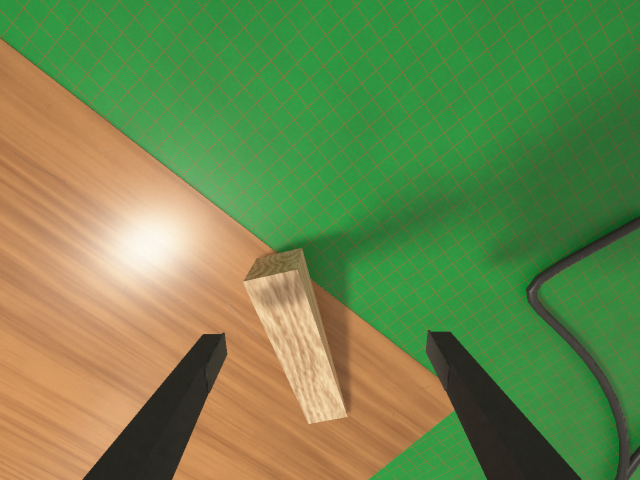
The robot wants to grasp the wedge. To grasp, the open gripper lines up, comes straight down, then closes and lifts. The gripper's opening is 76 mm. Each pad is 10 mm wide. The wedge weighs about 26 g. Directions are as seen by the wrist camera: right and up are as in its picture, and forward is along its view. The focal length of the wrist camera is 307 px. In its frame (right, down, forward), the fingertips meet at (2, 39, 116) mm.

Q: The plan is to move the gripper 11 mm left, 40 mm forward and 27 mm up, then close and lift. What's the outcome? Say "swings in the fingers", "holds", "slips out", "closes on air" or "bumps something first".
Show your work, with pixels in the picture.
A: Open fingertips: (229, 264) and (377, 262)
Their height above the table: 3 mm
Way in: clear.
The fingers overlap it by 26 mm from their tips.
Width at the pads: 24 mm
Once gripped, the pads press on it head-on.
Weight: about 26 g
Center of mass: (297, 329), 36 mm horizontally from the middle of where it's gripped
The pads can hold that.
Answer: holds
